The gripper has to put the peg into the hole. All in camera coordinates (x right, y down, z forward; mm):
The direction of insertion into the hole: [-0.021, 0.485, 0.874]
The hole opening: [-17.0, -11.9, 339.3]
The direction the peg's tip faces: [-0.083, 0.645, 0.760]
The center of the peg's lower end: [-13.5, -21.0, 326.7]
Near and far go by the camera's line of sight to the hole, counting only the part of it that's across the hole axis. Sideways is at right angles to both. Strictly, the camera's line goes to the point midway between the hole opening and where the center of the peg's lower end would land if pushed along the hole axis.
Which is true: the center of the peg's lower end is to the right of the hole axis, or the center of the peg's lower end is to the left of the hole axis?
Right
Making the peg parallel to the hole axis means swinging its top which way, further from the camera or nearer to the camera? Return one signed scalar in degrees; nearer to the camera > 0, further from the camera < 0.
11
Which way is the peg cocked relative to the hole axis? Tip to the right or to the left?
Left
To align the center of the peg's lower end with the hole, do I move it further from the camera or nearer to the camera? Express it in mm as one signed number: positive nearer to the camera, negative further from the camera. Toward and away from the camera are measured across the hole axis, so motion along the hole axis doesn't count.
1.6
